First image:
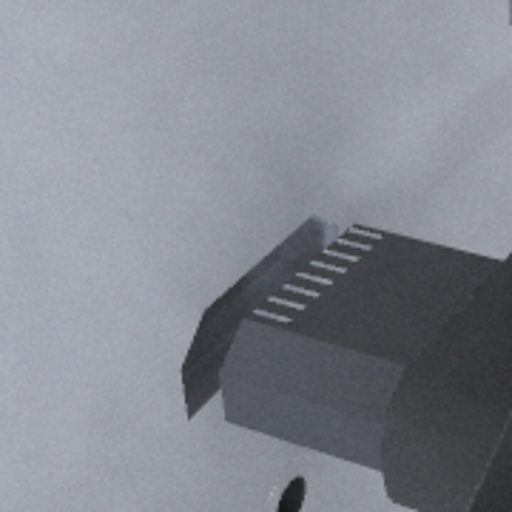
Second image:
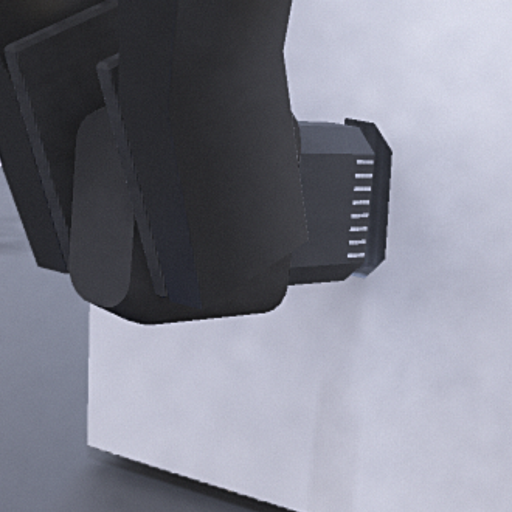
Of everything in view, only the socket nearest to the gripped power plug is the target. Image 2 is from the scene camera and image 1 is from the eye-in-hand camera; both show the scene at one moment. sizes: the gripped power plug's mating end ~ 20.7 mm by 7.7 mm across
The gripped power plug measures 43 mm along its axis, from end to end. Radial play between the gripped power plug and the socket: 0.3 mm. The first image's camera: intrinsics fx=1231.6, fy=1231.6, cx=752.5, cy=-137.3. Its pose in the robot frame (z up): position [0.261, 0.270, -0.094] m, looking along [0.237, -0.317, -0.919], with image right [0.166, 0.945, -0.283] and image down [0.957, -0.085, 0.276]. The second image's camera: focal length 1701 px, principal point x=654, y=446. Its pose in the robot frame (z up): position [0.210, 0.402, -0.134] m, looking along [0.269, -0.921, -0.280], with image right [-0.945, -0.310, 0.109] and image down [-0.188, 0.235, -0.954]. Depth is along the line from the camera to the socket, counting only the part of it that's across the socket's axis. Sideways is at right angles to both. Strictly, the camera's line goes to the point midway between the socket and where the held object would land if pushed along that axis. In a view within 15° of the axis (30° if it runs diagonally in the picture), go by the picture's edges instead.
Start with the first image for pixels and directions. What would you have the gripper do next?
Tilt the gripped power plug's rear end 2 deg up in the image and 2 deg away from the camera, pivoting on its leading end. Then guide it straight in.
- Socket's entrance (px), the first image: x=267, y=299
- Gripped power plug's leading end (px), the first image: x=303, y=304
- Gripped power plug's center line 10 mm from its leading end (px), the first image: x=400, y=331
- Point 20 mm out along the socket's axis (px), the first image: x=470, y=344
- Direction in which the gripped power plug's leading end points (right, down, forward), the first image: [-0.94, -0.12, 0.32]
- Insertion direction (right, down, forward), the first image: [-0.96, -0.10, 0.27]
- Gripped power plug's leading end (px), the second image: x=348, y=203
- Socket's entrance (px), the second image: x=364, y=200
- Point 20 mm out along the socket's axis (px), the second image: x=265, y=212
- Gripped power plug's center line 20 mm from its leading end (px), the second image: x=246, y=206
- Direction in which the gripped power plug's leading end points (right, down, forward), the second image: [0.48, -0.14, 0.87]
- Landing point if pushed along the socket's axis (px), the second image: x=365, y=201
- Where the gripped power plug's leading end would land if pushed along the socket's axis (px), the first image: x=268, y=296
